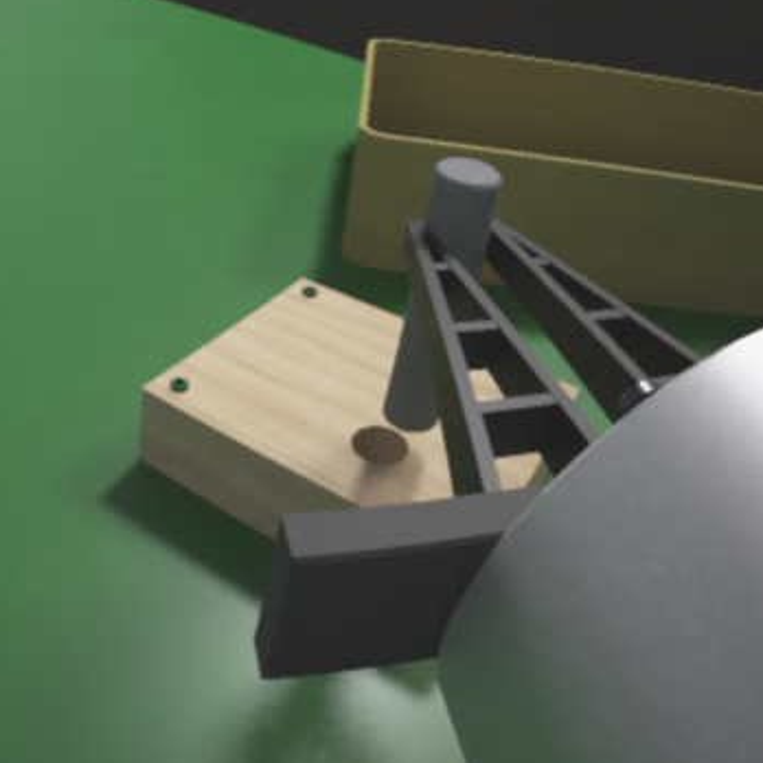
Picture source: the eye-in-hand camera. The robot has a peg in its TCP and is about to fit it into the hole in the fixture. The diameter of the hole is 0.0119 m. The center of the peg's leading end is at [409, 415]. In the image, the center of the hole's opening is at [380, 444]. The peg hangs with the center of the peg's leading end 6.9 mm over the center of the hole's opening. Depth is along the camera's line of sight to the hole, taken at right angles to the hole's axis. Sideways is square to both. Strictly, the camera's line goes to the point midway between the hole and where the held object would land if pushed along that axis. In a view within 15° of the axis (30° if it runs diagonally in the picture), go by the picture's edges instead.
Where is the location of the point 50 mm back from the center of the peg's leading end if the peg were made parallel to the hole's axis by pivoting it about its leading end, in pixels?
[463, 177]
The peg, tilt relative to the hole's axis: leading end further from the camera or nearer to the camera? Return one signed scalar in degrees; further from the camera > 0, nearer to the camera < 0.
+2
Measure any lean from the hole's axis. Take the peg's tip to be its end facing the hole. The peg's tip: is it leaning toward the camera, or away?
away
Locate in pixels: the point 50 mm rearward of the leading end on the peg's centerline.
[466, 182]
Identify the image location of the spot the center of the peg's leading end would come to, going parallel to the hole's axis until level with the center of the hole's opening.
[402, 442]
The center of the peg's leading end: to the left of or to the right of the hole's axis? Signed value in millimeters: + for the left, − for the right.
-4
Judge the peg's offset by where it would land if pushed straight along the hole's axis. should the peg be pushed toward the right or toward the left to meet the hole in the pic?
toward the left
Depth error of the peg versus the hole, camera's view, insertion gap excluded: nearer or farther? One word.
farther
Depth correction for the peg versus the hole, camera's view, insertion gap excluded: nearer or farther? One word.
nearer
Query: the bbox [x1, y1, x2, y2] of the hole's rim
[350, 425, 409, 465]
